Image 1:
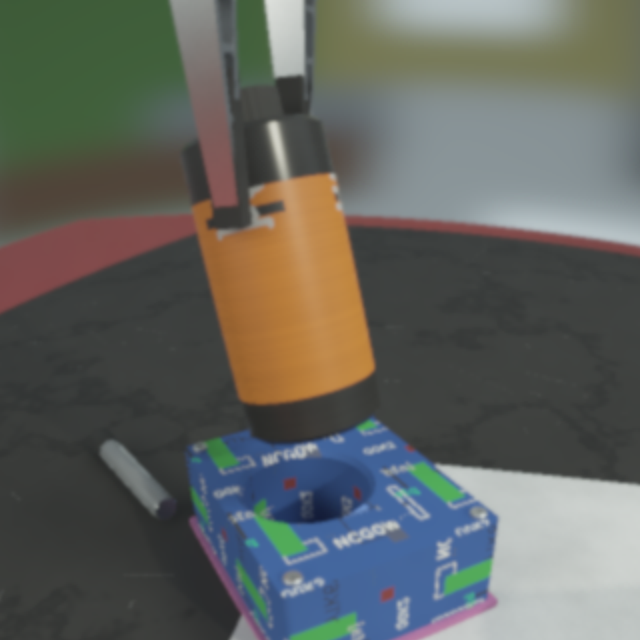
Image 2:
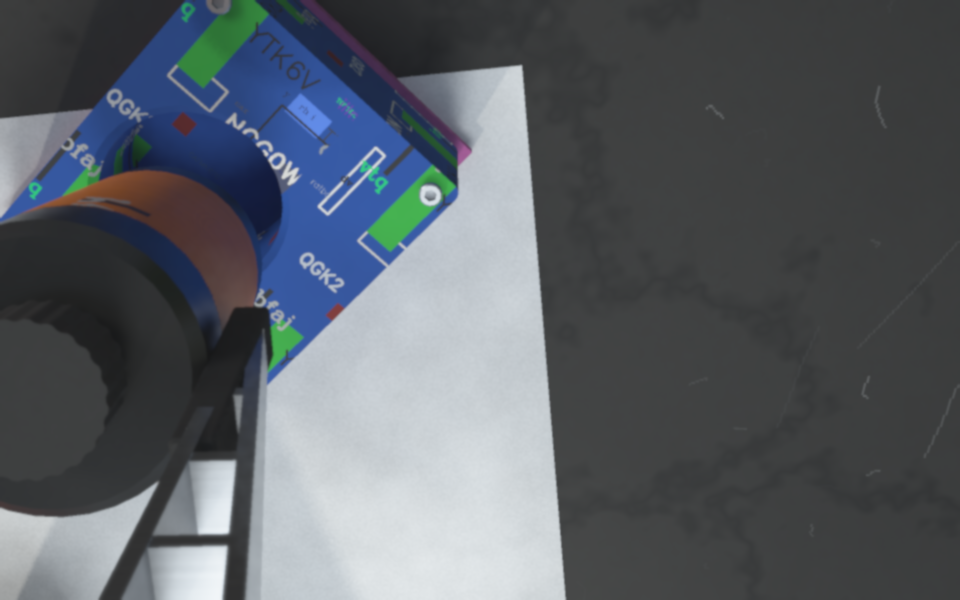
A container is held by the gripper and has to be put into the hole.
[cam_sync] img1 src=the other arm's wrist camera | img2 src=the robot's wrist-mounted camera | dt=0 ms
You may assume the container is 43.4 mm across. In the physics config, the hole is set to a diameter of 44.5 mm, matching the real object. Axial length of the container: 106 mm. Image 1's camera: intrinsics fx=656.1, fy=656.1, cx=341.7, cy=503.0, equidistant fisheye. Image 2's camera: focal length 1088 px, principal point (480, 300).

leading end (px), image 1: (315, 421)
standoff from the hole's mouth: 2.49 cm
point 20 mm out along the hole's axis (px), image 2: (169, 233)

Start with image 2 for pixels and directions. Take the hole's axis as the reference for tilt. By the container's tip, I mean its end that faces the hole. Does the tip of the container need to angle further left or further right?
Further right

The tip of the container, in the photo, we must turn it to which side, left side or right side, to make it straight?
right
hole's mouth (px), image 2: (188, 204)

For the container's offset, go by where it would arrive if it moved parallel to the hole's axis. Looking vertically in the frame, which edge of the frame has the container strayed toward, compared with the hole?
The bottom edge

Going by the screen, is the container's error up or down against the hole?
The error is down on the screen.
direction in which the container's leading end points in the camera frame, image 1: [0.20, 0.89, 0.41]
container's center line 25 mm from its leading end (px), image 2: (142, 284)
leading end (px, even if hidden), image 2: (164, 263)
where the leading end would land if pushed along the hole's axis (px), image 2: (189, 224)
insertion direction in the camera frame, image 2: [-0.02, -0.41, 0.91]
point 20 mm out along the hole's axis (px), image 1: (302, 432)

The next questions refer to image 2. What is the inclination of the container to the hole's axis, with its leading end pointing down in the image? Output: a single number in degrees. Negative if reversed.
12.5

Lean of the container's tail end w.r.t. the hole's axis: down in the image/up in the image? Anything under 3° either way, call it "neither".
up
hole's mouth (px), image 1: (305, 483)
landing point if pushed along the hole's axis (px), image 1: (319, 486)

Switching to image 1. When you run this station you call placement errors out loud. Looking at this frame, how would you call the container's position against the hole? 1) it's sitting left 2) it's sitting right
2

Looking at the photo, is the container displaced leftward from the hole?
No
